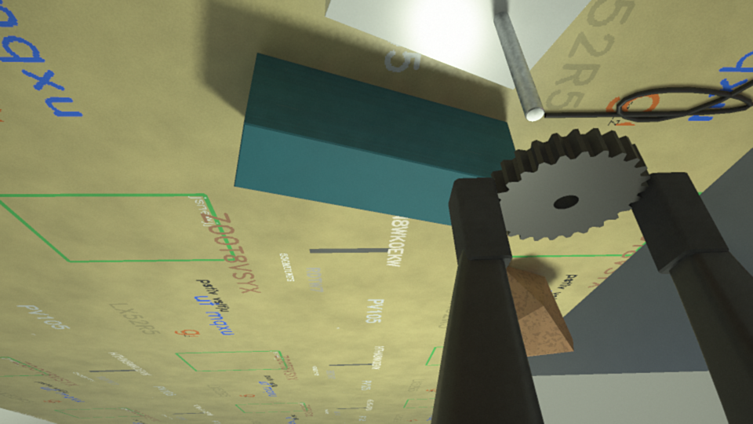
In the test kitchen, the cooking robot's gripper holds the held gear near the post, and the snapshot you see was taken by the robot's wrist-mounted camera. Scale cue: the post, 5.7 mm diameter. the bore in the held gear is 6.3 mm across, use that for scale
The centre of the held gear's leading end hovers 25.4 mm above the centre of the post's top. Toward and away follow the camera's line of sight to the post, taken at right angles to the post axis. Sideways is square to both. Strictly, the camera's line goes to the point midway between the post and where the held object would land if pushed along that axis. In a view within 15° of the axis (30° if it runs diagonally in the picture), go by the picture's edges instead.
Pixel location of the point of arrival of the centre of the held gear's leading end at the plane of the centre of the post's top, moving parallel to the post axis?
(535, 114)
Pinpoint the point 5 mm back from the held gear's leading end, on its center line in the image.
(563, 195)
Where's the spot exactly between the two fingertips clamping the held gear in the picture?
(563, 188)
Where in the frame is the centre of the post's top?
(535, 114)
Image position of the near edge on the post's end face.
(532, 108)
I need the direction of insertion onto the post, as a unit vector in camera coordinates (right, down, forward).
[-0.04, -0.83, 0.56]
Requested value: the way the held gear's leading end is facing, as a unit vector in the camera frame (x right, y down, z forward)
[-0.03, -0.83, 0.56]
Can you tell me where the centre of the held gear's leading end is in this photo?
(558, 180)
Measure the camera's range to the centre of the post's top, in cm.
14.1 cm
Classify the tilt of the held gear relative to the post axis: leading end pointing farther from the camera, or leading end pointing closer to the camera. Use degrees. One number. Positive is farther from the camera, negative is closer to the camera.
0
